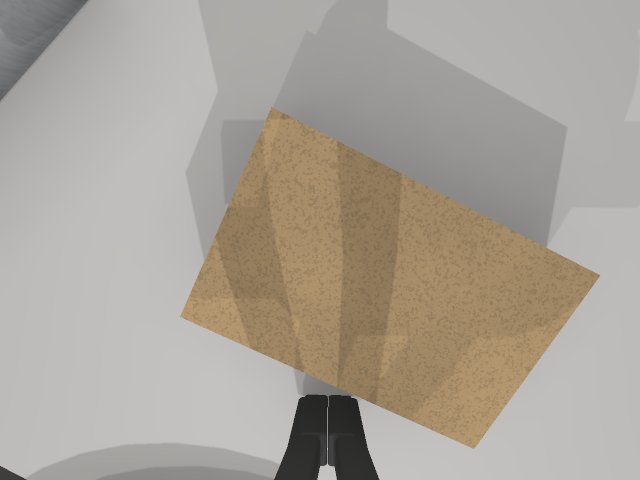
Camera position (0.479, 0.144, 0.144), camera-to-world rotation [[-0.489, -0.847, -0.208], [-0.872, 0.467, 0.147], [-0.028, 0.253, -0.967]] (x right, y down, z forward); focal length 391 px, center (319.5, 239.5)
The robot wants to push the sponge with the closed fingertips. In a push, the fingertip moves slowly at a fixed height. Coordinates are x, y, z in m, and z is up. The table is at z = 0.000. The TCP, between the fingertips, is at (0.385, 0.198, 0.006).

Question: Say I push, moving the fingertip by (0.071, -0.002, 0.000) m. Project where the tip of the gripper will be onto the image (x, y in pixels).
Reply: (241, 263)

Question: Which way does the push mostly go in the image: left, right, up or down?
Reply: up

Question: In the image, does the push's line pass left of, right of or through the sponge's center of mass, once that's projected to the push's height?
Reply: Left of it

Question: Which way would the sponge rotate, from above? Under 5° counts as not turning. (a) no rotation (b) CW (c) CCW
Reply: b
